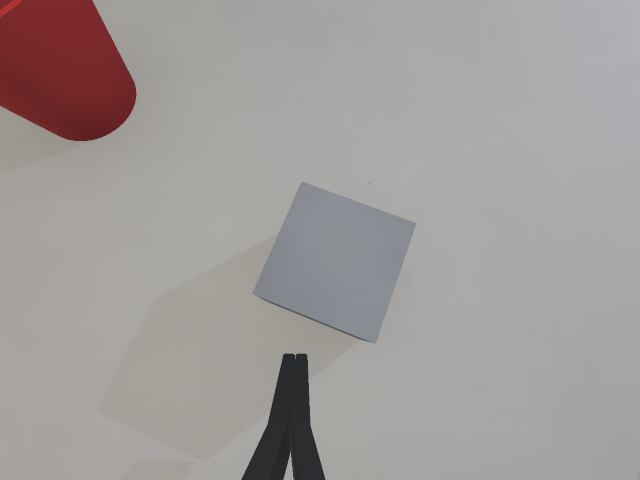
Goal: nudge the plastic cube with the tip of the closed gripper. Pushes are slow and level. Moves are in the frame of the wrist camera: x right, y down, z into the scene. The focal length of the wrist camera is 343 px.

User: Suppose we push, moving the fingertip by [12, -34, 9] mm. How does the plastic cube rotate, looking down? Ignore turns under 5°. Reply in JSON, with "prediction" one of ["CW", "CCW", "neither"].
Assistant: {"prediction": "neither"}

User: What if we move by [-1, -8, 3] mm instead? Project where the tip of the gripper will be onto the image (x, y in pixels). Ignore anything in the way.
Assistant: [292, 348]

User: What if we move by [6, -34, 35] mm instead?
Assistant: [313, 274]

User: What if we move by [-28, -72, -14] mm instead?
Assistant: [213, 181]
